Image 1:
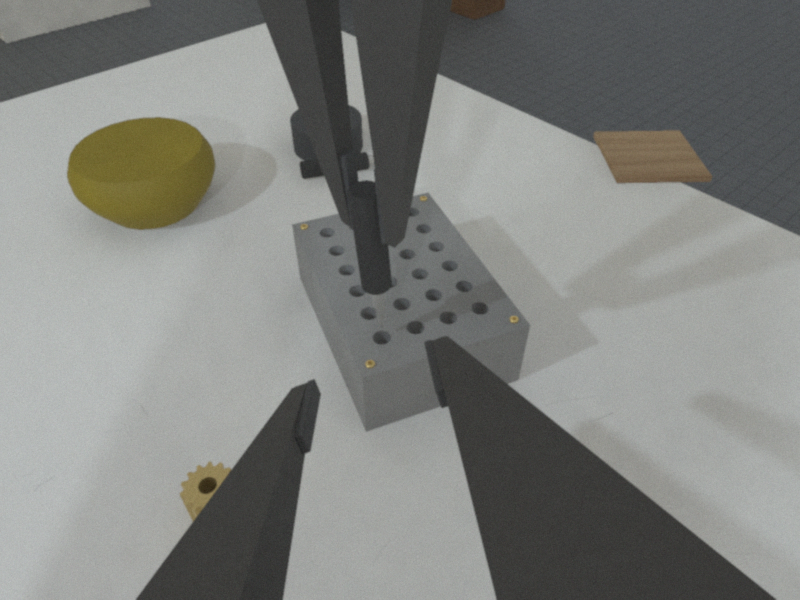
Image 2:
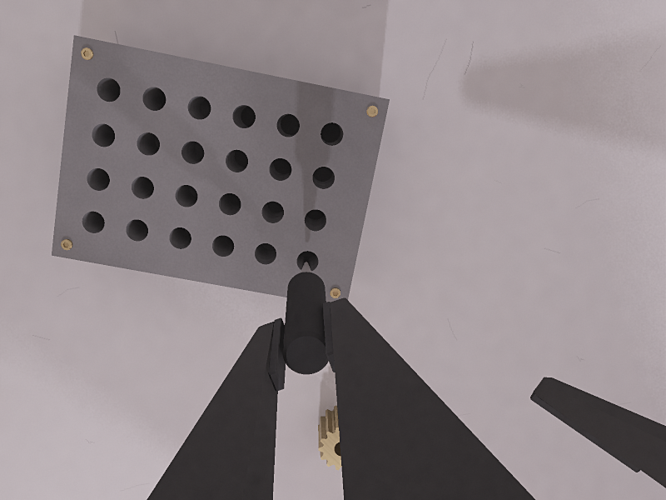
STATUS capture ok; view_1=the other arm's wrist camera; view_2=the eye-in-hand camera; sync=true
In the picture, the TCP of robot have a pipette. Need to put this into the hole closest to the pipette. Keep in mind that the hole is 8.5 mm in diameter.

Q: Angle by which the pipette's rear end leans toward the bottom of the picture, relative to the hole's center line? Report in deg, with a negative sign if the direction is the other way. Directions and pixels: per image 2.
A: 5
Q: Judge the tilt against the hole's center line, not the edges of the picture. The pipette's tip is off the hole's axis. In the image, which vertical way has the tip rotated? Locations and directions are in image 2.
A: Up
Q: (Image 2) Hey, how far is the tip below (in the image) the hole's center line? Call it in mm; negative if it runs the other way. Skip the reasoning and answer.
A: -0.6
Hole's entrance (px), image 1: [381, 337]
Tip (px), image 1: [382, 326]
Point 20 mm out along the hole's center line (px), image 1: [380, 306]
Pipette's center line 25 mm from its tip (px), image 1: [377, 287]
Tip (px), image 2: [306, 264]
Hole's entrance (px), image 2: [307, 261]
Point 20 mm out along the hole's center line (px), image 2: [306, 274]
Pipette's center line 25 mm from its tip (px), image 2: [306, 287]
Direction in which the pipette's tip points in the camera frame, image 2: [-0.04, -0.29, 0.96]
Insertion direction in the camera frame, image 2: [-0.03, -0.21, 0.98]
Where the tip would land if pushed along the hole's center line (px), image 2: [306, 260]
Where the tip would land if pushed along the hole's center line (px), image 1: [382, 336]
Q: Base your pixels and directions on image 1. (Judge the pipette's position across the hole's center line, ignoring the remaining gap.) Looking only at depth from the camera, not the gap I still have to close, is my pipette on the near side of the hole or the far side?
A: It's on the far side.
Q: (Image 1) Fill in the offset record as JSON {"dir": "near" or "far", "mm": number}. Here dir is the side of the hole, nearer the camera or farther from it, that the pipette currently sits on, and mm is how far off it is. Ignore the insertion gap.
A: {"dir": "far", "mm": 0.7}
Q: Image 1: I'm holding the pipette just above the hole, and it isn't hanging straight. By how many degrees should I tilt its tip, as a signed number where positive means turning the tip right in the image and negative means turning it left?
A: -4°
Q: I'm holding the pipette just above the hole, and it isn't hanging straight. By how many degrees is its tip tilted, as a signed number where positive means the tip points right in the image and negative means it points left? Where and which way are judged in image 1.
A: 4°
